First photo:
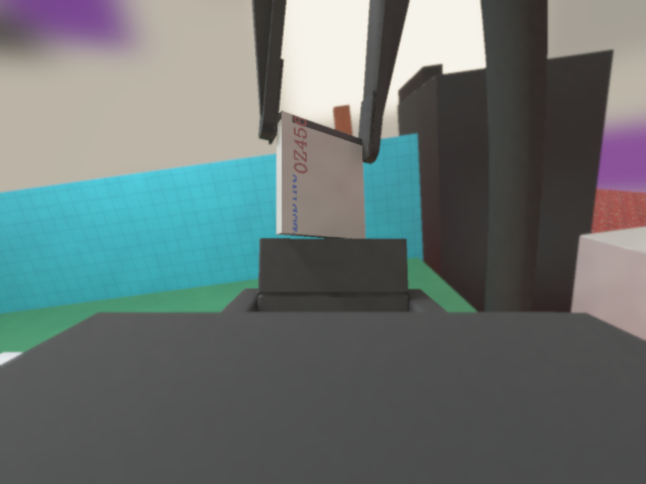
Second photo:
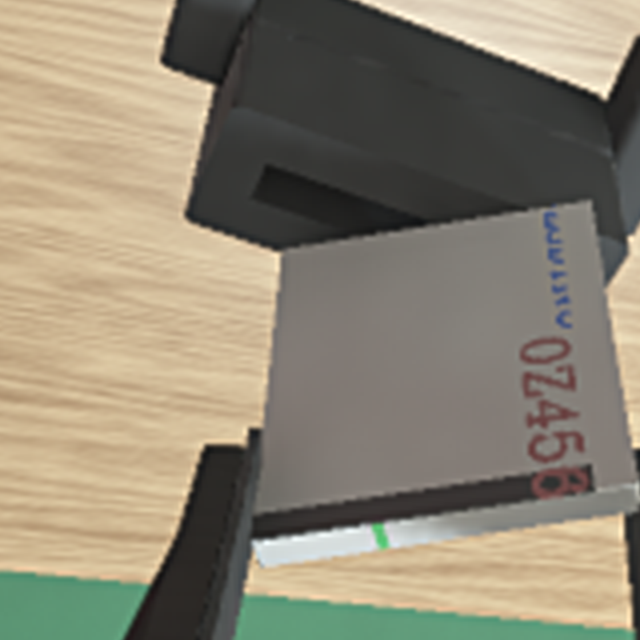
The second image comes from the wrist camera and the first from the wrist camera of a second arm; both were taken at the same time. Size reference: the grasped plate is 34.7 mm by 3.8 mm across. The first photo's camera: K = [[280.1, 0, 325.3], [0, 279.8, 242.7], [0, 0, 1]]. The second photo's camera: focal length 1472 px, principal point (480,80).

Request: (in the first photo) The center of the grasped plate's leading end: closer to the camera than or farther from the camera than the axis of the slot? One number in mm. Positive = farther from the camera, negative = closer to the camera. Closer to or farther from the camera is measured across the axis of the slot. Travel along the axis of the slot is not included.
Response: -1.7
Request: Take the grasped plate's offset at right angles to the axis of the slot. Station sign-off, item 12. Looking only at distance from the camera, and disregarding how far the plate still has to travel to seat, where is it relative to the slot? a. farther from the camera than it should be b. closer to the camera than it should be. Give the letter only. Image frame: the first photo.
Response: b
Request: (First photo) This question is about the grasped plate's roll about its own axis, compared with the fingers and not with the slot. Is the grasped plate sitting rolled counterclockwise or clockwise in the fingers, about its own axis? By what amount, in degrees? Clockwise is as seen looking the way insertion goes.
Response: 13° counterclockwise
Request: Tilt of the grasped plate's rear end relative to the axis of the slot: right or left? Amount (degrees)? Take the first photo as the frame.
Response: 1° left
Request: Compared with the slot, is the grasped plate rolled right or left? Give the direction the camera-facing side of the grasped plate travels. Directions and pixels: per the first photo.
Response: Right
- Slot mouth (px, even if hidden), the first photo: (332,241)
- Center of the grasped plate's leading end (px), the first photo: (324,237)
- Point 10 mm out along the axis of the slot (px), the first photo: (332,213)
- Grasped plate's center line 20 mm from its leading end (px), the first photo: (323,181)
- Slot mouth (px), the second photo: (410,233)
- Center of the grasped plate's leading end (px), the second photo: (438,237)
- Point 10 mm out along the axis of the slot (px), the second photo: (409,292)
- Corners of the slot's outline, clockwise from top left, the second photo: (266,163), (564,267), (544,299), (249,198)
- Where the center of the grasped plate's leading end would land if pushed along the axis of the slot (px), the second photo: (438,231)
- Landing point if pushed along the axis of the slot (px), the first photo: (324,240)
